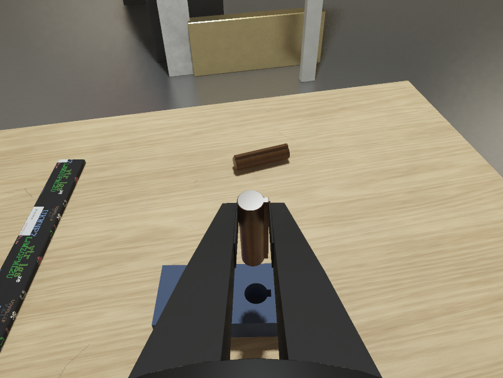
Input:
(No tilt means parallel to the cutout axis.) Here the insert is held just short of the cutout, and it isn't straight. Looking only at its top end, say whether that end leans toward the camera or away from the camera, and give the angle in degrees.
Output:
Toward the camera, 5°

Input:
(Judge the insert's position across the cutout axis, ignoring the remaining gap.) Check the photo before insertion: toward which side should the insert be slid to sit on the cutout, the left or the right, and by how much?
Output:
The right, 1.3 mm

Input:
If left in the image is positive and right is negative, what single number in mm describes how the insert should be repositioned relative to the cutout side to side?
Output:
-1.3 mm
